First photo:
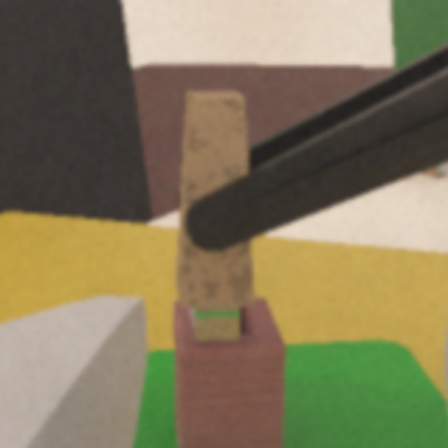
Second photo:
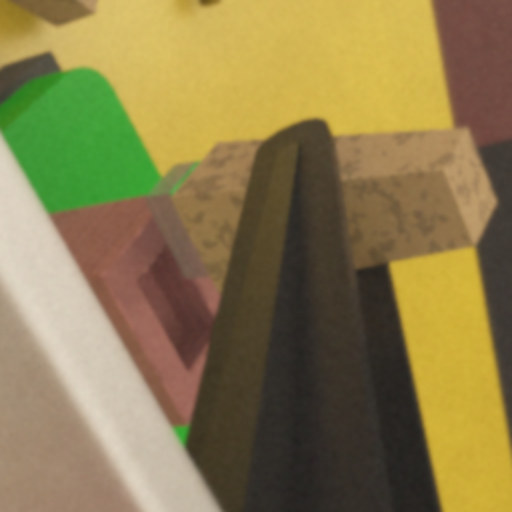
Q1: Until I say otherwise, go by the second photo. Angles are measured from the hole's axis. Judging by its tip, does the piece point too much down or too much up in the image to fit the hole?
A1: up

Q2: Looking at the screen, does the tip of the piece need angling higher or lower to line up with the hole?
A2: Lower

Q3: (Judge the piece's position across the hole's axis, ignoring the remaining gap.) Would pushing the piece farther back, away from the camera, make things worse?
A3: No

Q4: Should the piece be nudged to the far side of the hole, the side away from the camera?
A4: Yes

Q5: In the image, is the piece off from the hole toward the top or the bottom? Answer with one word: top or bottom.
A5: top

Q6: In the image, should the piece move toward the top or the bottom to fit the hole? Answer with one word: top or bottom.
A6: bottom

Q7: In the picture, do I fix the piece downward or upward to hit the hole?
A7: Fix it downward in the picture.
